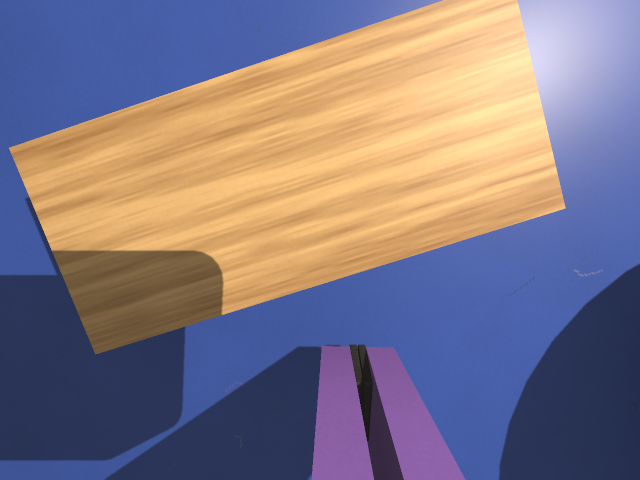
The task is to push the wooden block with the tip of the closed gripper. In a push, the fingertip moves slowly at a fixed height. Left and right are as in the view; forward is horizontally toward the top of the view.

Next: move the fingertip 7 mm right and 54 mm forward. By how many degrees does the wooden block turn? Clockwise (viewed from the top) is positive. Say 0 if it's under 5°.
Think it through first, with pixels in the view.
The push goes from [355, 370] to [387, 158].
In the view, it goes mostly up.
The center of mass is at [294, 180].
The push's line passes right of the center of mass.
Pushing up, right of the center of mass, turns it counterclockwise.
Answer: -31
